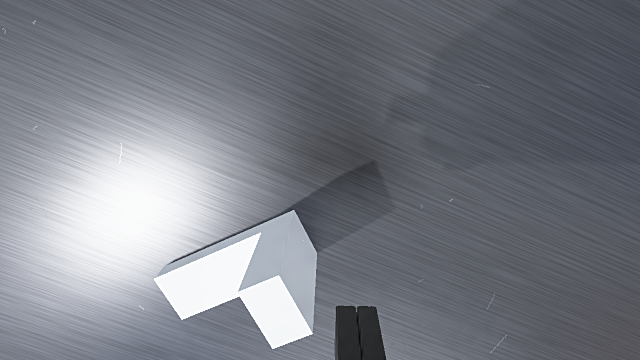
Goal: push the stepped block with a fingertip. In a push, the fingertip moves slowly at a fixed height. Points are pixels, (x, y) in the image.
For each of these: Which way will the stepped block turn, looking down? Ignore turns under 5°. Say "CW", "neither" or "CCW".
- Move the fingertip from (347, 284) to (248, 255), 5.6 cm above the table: CCW
